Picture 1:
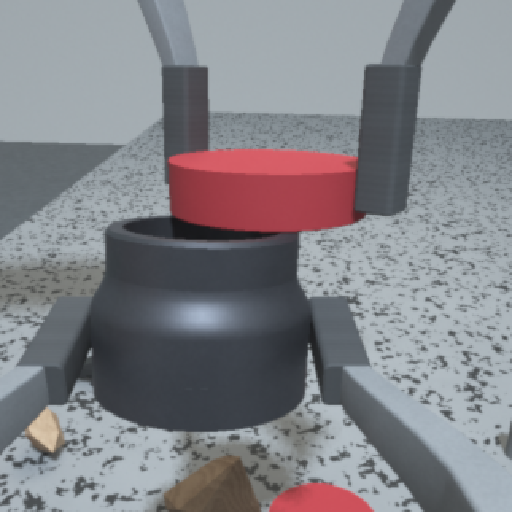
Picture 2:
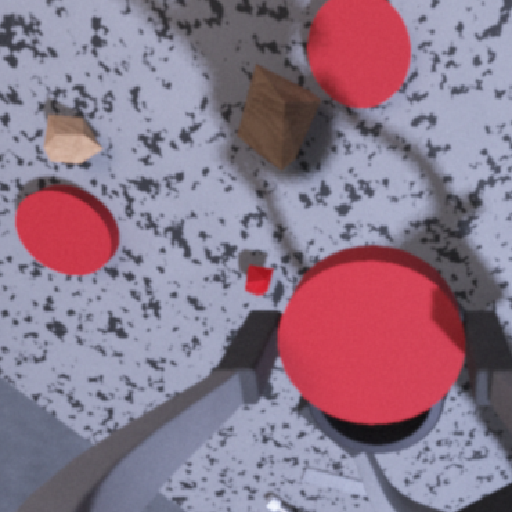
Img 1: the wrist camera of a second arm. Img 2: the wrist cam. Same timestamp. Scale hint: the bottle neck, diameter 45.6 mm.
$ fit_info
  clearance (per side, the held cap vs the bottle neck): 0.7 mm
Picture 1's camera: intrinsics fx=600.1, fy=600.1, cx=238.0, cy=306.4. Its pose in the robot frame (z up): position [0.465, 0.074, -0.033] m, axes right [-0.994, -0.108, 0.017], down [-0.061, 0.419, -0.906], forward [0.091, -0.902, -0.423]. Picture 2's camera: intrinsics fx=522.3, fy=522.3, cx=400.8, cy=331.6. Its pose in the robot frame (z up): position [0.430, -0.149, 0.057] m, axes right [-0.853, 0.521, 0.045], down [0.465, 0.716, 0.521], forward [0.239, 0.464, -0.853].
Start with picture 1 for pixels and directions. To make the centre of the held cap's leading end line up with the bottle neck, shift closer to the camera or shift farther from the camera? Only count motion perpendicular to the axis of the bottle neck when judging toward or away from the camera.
closer
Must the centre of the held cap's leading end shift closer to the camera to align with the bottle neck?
yes
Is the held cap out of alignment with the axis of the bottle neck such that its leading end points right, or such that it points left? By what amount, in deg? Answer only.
right, 1°
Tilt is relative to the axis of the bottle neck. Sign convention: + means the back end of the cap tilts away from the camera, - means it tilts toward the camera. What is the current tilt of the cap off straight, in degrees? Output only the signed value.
-5
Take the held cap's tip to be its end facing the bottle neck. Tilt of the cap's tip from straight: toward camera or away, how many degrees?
Away, 5°
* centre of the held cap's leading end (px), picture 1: (267, 209)
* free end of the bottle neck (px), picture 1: (203, 227)
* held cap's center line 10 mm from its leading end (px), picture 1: (268, 171)
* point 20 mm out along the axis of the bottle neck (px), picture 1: (204, 139)
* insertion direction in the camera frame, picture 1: [-0.03, 0.96, 0.27]
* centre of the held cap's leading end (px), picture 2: (374, 327)
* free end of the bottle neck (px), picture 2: (374, 397)
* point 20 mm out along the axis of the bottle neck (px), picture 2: (368, 432)
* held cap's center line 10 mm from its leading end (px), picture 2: (372, 344)
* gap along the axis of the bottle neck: 0.0024 m
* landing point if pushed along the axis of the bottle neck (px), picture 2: (374, 324)
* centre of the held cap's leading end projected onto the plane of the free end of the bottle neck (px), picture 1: (266, 218)
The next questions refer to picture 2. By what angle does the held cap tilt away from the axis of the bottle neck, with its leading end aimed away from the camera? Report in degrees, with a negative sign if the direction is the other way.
-4
